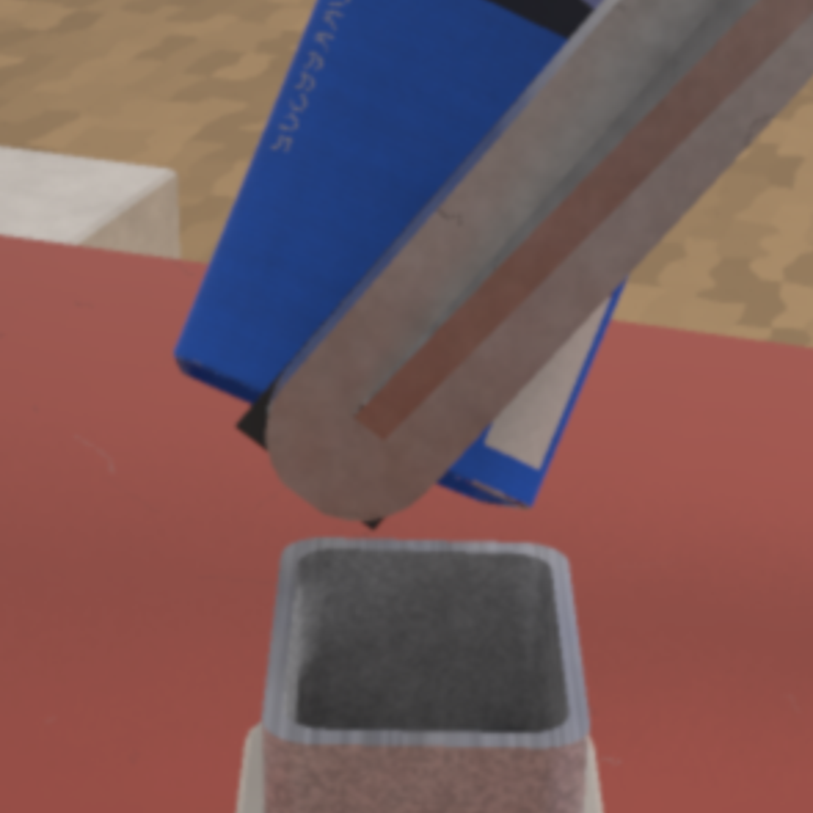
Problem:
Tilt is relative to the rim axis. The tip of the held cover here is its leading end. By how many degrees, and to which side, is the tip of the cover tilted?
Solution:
22° to the left
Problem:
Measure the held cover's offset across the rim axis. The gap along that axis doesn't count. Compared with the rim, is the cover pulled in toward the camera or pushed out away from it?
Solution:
Pushed out
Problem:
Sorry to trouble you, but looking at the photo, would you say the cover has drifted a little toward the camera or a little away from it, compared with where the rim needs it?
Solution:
away
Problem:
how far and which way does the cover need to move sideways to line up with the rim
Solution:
8 mm right
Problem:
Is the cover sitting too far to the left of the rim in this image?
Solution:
Yes
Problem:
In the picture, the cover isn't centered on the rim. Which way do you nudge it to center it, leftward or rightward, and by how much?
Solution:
Rightward, 8 mm
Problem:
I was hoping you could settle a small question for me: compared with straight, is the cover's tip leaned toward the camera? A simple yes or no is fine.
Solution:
Yes
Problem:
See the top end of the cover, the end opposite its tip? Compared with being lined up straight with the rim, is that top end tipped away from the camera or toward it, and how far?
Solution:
Away from the camera, 25 degrees.
